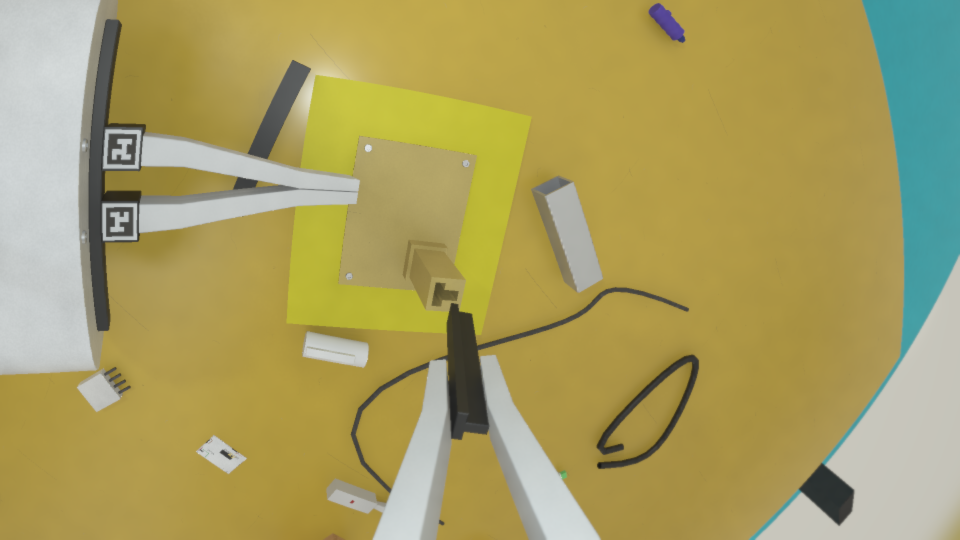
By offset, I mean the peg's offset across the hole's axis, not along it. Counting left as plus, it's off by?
-3.8 mm
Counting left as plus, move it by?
3.8 mm
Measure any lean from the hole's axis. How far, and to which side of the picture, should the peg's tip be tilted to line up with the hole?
13.7° to the left
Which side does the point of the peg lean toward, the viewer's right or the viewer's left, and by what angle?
The viewer's right, 13.7°
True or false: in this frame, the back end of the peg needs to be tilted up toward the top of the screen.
False
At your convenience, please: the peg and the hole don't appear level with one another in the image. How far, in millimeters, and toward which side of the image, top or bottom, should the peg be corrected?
Toward the top, 5.9 mm
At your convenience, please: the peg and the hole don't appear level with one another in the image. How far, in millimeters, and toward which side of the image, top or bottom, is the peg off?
Toward the bottom, 5.9 mm
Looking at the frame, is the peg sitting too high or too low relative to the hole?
Too low
